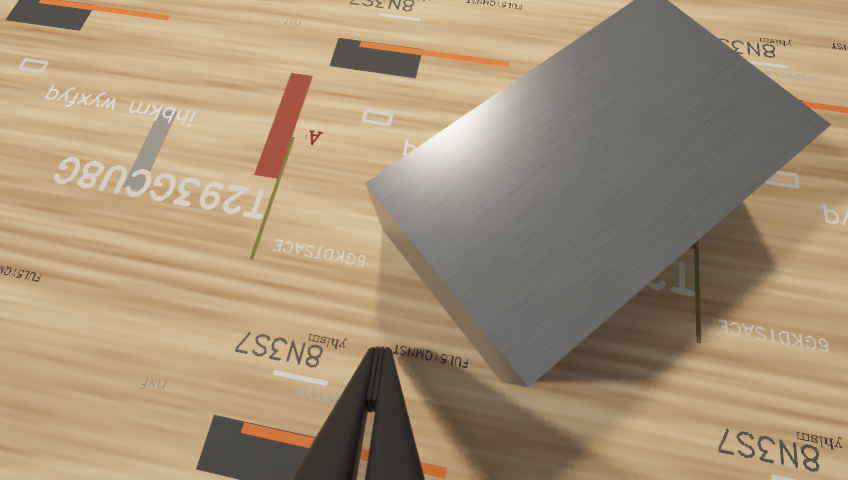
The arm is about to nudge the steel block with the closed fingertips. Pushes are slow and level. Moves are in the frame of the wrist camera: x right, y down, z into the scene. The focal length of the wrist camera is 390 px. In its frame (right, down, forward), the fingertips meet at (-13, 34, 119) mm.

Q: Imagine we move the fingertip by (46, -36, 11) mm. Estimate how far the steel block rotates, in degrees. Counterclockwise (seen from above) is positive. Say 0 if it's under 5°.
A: 0

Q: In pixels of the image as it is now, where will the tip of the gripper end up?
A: (522, 234)
